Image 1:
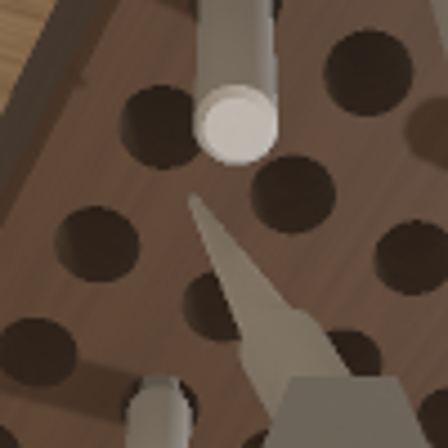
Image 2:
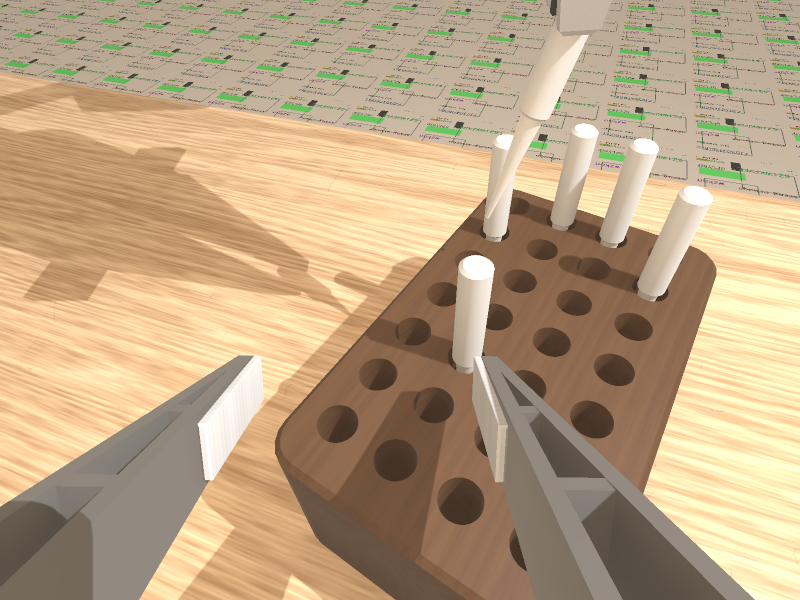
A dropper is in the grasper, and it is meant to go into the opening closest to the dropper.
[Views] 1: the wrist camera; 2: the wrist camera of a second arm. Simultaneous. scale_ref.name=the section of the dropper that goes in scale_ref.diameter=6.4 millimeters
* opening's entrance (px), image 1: (163, 128)
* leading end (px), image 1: (192, 199)
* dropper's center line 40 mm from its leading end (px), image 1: (290, 362)
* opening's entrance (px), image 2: (470, 261)
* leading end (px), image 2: (487, 217)
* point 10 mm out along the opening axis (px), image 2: (472, 239)
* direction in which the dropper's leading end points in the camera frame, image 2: [-0.23, 0.67, 0.71]
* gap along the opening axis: 19.9 mm
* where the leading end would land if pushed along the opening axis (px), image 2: (481, 261)
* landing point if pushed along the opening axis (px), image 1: (195, 129)

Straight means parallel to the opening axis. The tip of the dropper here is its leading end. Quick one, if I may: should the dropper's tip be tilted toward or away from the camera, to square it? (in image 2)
Away

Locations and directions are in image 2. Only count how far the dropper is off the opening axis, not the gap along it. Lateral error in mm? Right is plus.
4.1 mm

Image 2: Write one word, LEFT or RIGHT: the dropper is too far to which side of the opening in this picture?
RIGHT

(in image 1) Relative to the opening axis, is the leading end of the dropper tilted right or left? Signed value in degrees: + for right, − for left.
-15

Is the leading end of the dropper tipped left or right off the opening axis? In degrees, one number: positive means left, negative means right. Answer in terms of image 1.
15
